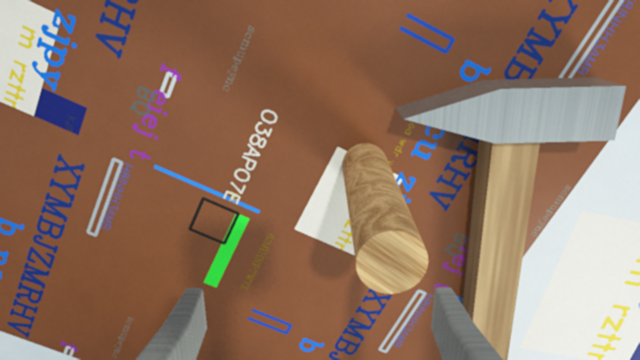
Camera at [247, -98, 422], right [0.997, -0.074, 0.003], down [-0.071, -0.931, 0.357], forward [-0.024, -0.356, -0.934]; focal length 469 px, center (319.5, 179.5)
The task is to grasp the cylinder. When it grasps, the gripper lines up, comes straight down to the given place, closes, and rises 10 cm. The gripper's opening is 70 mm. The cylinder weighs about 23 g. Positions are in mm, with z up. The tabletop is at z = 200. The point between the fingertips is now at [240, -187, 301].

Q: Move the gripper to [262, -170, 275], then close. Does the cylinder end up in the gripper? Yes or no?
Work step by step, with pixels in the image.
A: Open fingertips: [276, 218] and [478, 217]
Their height above the table: 75 mm
Way in: clear.
The fingers overlap it by 19 mm from their tips.
Width at the pads: 22 mm
Once gripped, the pads press on it head-on.
Weight: about 23 g
Center of mass: [375, 202], 6 mm horizontally from the middle of where it's gripped
The pads can hold that.
Answer: Yes

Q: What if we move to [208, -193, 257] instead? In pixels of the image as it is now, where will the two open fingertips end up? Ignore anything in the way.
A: [152, 259] and [326, 259]
